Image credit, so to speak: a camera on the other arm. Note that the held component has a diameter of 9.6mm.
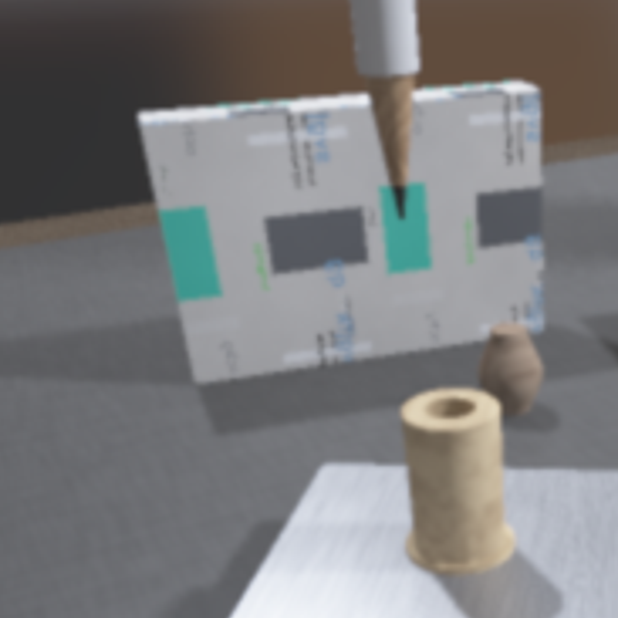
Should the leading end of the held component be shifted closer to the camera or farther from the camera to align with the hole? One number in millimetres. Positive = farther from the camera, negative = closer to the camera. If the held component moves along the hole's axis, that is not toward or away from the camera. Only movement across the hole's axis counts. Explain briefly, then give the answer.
Leading end at (401, 219), hole at (450, 408)
Gap along the axis ≈ 44.7 mm
Pushed straight in, it lands at (423, 456)
Its miss has a component of 45.8 px closer to the camera
Scale that way ≈ 2.12 px/mm
Offset = 45.8 / 2.12 = 21.6 mm
Answer: 21.6
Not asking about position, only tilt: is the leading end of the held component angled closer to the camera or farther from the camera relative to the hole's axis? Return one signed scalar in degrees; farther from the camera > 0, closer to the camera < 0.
0
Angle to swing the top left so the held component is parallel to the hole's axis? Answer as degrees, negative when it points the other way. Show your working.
Leading end at (401, 219)
30 mm back along its center line: (383, 21)
If it were straight, that would be at (383, 21)
The difference has a component of 0.0 px right
At about 6.51 px/mm, that's 0.0 / 6.51 = 0.0 mm
Its top leans asin(0.0 / 30) = 0° that way
Answer: 0
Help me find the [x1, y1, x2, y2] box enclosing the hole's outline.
[423, 397, 476, 419]
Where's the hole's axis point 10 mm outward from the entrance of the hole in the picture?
(446, 363)
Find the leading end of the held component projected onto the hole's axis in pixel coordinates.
(433, 188)
